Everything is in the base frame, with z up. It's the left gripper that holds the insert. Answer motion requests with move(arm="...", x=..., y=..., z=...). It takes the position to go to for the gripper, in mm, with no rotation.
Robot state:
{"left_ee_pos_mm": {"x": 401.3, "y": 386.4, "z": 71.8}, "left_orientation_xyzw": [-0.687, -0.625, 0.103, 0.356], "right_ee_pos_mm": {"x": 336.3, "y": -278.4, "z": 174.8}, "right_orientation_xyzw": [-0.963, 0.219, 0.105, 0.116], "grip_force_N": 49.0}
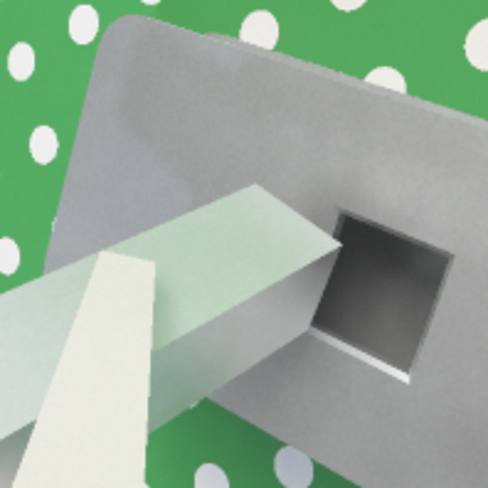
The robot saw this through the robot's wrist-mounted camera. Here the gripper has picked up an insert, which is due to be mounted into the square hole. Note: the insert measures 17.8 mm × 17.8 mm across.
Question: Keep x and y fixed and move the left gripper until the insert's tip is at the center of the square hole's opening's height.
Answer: move(arm="left", x=401.3, y=386.4, z=63.5)

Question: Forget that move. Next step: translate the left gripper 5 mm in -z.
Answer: move(arm="left", x=401.3, y=386.4, z=66.8)
